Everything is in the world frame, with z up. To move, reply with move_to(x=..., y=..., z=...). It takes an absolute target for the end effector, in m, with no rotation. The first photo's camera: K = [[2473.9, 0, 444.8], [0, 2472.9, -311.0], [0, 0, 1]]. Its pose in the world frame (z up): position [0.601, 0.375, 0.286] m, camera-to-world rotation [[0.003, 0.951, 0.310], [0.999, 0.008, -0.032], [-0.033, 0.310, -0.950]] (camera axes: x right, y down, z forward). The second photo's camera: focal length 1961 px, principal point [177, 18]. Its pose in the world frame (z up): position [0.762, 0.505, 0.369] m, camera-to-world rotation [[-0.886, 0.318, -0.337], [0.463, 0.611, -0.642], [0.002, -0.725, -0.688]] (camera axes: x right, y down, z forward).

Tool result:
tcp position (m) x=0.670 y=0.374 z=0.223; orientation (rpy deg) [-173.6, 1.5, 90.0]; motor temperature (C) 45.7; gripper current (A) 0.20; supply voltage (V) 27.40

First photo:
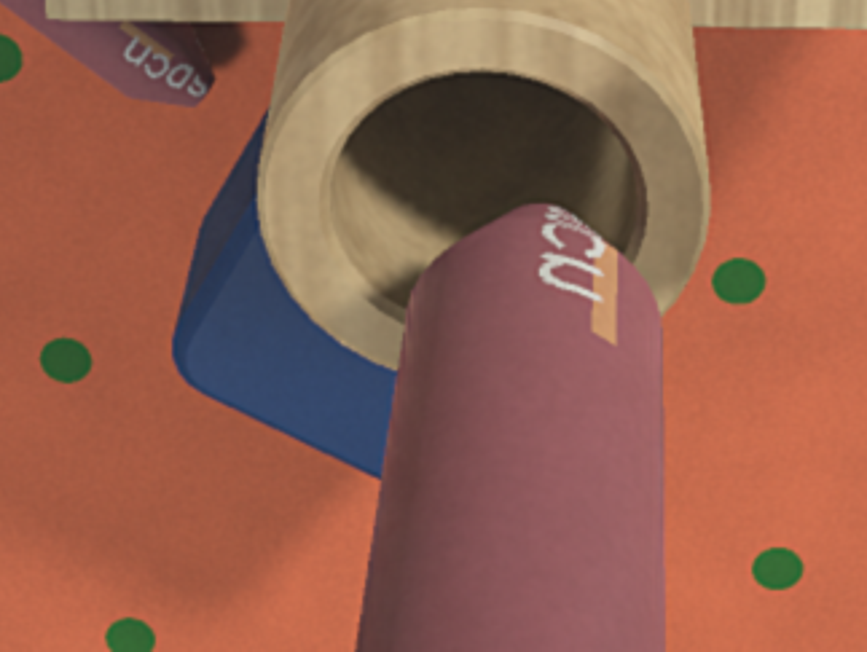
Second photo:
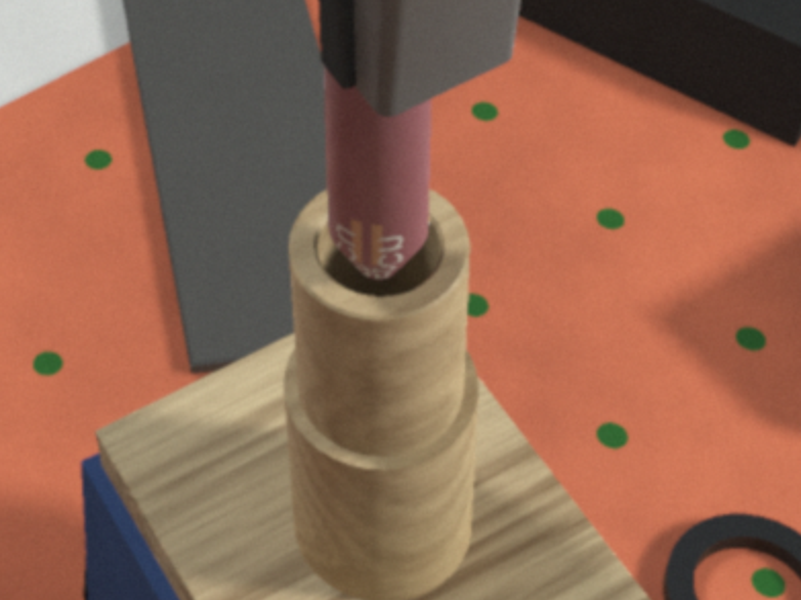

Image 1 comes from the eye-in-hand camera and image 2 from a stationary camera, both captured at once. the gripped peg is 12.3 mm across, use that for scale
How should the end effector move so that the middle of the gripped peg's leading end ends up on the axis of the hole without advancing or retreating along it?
move_to(x=0.668, y=0.371, z=0.223)
